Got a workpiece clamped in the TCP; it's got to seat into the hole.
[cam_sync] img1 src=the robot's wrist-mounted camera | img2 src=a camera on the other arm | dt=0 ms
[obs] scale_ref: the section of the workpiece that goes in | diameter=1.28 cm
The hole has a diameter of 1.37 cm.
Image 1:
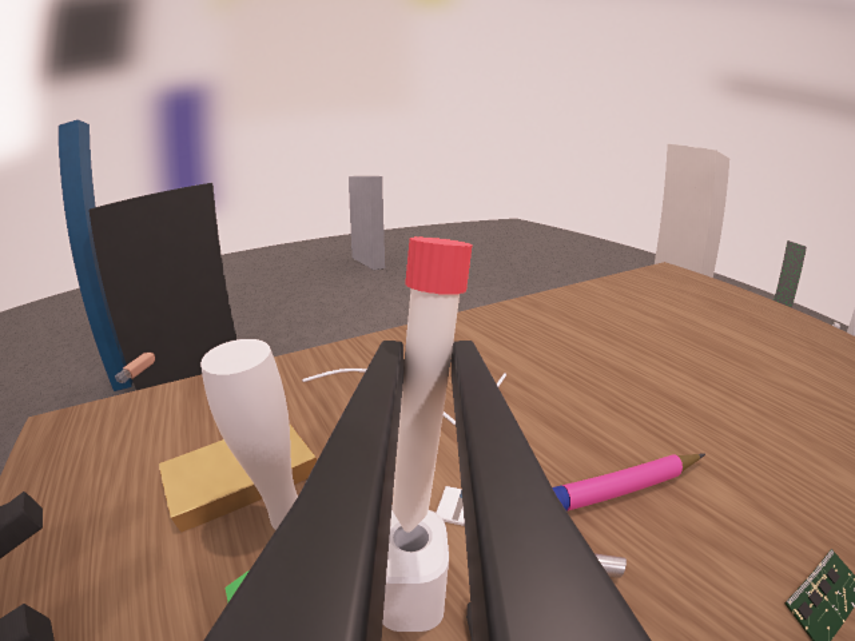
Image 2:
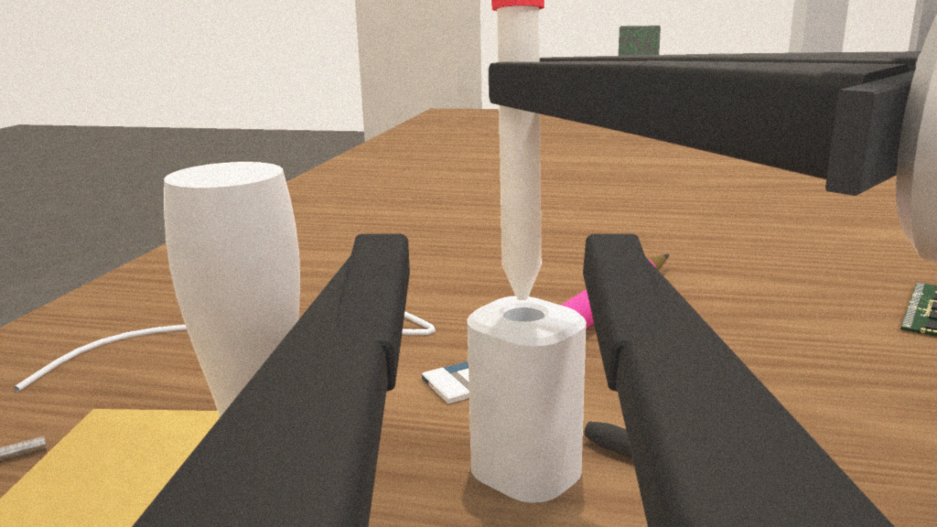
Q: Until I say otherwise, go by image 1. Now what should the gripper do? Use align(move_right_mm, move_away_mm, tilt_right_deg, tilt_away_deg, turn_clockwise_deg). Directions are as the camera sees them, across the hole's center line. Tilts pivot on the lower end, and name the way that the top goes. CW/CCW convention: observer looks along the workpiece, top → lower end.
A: align(1.0, 0.0, -6, -6, 0)
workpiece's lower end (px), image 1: (407, 529)
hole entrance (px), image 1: (410, 535)
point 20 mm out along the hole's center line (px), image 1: (409, 504)
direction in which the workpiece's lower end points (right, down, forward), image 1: [-0.10, 0.95, 0.30]
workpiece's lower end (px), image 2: (522, 299)
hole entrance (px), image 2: (524, 311)
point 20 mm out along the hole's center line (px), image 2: (524, 254)
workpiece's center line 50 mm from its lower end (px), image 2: (519, 144)
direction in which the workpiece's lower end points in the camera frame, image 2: [0.03, 0.98, 0.19]
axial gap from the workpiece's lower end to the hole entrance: 4.6 mm
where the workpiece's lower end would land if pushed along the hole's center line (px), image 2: (522, 312)
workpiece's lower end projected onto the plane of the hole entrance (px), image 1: (408, 535)
